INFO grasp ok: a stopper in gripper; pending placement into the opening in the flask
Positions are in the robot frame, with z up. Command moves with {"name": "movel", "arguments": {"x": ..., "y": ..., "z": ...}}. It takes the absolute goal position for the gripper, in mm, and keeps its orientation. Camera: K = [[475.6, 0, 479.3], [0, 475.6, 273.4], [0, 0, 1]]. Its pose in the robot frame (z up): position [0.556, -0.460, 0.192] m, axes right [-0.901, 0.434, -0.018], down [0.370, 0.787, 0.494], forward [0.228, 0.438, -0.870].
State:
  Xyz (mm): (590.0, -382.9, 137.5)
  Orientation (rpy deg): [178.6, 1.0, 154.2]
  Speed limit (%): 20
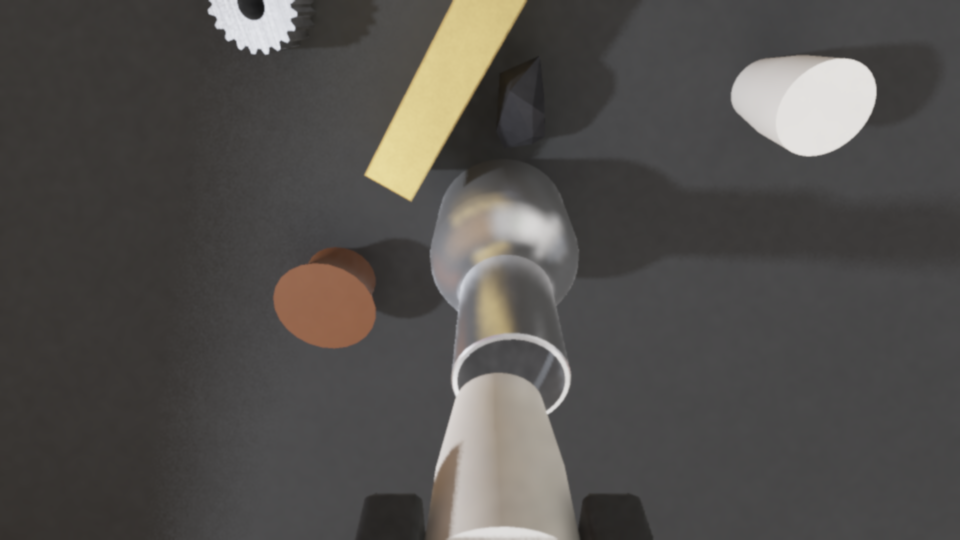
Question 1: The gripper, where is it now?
(590.0, -382.9, 137.5)
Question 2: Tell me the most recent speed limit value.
20%
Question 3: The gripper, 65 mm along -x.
{"name": "movel", "arguments": {"x": 525.0, "y": -382.9, "z": 137.5}}
